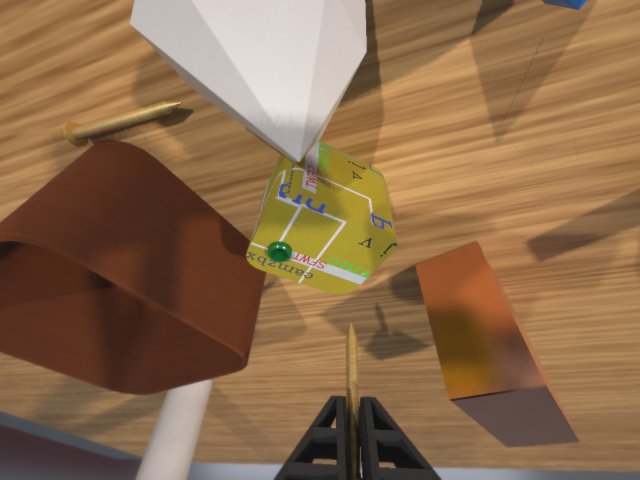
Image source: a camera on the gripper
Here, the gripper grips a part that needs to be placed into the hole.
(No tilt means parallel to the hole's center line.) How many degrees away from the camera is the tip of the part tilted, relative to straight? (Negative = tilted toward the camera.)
-11°
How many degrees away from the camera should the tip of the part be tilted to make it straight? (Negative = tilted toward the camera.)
11°
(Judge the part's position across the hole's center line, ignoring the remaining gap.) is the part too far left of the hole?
no
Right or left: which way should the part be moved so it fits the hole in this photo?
left
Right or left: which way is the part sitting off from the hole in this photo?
right
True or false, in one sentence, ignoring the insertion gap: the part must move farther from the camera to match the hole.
False, it must not move farther from the camera.
